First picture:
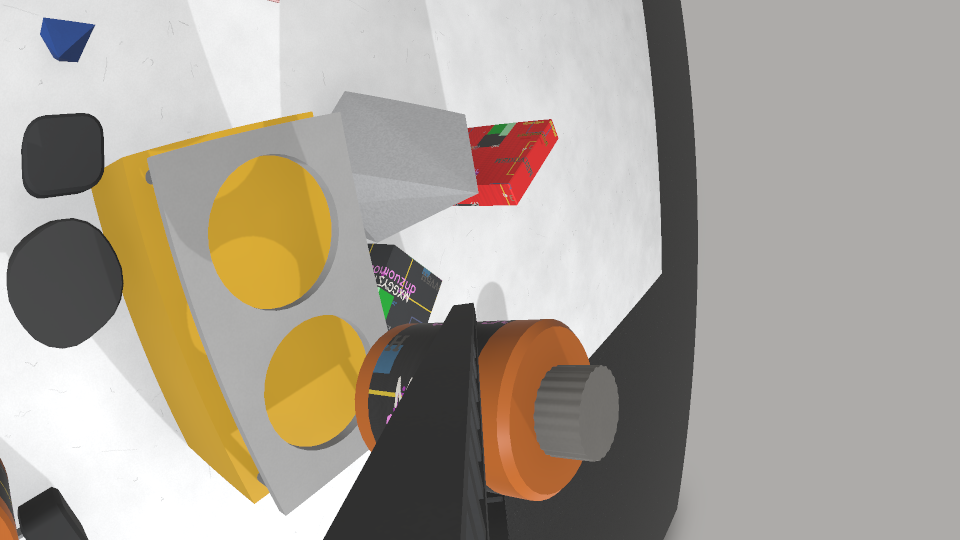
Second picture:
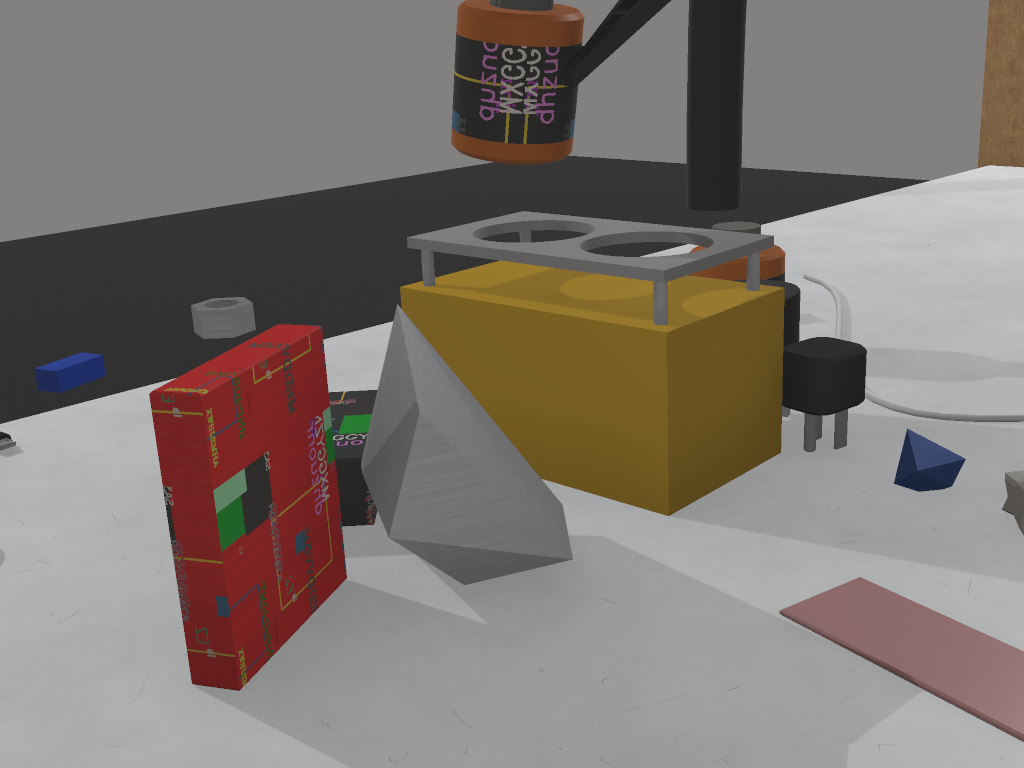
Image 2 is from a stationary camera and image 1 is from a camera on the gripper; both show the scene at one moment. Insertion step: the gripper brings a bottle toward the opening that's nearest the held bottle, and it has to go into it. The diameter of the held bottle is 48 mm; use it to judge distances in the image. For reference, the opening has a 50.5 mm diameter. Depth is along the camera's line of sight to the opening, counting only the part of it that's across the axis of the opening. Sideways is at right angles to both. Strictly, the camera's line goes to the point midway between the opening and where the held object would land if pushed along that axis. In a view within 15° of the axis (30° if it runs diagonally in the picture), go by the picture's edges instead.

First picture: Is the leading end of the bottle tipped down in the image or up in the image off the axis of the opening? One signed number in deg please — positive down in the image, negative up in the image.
7

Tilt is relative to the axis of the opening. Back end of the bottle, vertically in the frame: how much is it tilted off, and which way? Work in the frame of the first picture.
7°, up

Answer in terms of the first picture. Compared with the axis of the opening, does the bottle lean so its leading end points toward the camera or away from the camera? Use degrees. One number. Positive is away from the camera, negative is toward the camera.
6

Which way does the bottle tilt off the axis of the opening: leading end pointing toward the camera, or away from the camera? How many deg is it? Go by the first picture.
away, 6°

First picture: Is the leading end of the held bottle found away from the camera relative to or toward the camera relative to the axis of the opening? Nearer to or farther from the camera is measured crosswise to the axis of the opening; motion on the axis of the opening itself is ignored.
away

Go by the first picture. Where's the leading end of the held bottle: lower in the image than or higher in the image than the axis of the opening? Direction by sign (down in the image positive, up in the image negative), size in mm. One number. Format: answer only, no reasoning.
-6

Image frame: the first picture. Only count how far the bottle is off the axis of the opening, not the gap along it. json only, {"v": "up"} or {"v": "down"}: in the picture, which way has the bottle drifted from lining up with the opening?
{"v": "up"}
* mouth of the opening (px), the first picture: (324, 384)
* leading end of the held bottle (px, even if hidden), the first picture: (409, 396)
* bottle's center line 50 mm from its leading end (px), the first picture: (542, 409)
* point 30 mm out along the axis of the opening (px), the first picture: (381, 405)
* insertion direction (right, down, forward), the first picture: [-0.82, -0.07, 0.57]
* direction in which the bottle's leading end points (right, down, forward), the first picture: [-0.78, 0.09, 0.61]
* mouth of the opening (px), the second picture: (533, 230)
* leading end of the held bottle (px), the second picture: (511, 150)
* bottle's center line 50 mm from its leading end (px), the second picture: (520, 19)
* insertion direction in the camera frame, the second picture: [0.05, 0.95, 0.30]
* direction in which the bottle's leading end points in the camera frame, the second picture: [-0.07, 0.91, 0.41]
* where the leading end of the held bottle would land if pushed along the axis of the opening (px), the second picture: (515, 234)
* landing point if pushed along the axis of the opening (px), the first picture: (344, 375)

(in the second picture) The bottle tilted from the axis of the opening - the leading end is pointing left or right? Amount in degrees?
left, 7°
